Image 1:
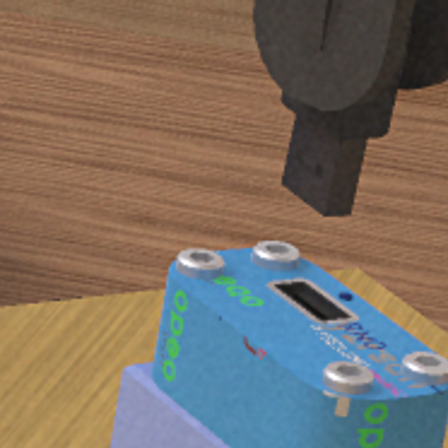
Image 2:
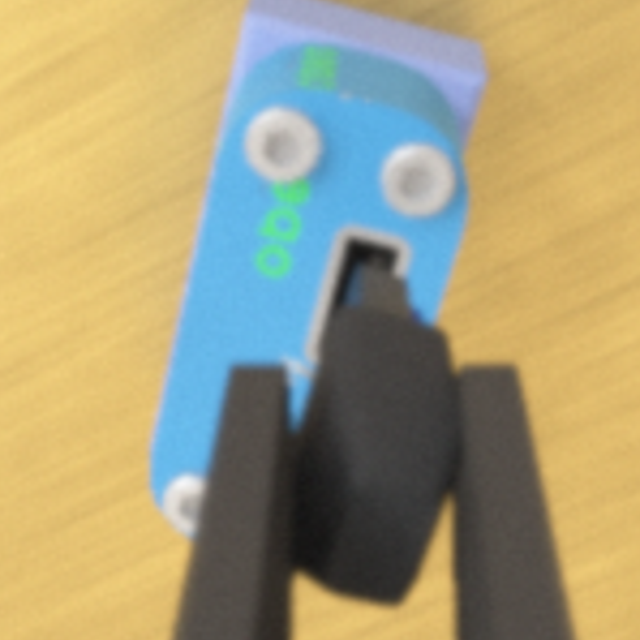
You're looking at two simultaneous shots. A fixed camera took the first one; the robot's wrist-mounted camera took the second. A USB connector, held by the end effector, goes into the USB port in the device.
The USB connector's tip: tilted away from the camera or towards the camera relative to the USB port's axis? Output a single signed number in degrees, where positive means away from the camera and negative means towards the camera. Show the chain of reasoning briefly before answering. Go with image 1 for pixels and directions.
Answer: If it were straight, the USB connector would be seen about 69° from end-on
It's seen about 70° from end-on
Its tail end leans 70 - 69 = 1° away from the camera, so its tip points towards the camera
Answer: -1
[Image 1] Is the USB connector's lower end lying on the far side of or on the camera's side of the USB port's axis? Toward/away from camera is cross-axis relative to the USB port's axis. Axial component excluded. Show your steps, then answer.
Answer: Image 1: tip at (315, 200), USB port at (312, 301)
Image 2: tip at (363, 332), USB port at (357, 302)
Let g be the gap along the axis, d the offset away from image 1's camera, and s the offset to the right in image 1
s ≈ -2.1 mm
In image 1 it looks 13.8 mm out along the axis: 0.92 g + 0.39 d = 13.8
In image 2 it looks 0.6 mm across the axis (right is positive): 0.77 d + 0.64 s = 0.6
Solving: g = 13.9 mm, d = 2.5 mm
Answer: Far side
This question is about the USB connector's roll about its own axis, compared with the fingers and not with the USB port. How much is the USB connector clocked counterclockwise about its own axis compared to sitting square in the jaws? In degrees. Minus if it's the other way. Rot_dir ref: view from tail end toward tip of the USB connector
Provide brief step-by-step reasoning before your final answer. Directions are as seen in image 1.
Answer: Across its tip, its midline runs from (301, 201) to (329, 199)
Square in the fingers, that would run from (304, 202) to (326, 198)
So it's rolled about 17° clockwise
Answer: -17
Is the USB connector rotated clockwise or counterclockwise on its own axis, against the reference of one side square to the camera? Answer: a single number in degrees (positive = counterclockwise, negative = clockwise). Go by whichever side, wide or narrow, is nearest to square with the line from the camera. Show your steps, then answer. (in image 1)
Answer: Across its tip, its midline runs from (301, 201) to (329, 199)
Square to the camera, that would run from (299, 197) to (331, 203)
So it's rolled about 35° counterclockwise
Answer: 35
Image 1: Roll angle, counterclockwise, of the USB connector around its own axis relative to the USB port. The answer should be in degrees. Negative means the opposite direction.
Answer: -2
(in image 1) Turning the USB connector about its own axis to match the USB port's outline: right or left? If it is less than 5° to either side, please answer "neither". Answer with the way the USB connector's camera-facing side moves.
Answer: neither
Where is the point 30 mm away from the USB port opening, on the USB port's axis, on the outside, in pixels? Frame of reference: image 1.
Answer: (350, 100)
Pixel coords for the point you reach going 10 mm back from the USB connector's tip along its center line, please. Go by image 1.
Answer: (330, 133)
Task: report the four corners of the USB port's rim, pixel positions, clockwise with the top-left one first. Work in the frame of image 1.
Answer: (272, 284), (304, 281), (353, 318), (321, 321)
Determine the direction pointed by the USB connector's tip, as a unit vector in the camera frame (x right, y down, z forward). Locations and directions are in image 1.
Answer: [-0.10, 0.87, 0.48]
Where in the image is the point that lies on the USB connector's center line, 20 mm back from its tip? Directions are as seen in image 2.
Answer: (372, 444)
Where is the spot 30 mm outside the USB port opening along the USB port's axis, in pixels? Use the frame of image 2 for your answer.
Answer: (354, 455)
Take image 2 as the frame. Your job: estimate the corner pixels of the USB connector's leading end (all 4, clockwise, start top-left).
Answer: (357, 263), (408, 276), (368, 398), (319, 386)
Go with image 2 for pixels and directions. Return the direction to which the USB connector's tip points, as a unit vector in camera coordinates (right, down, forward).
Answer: [-0.04, -0.53, 0.85]
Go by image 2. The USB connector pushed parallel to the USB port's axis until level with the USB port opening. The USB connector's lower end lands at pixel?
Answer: (363, 270)
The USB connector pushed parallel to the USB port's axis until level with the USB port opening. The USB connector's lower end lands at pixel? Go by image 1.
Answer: (298, 292)
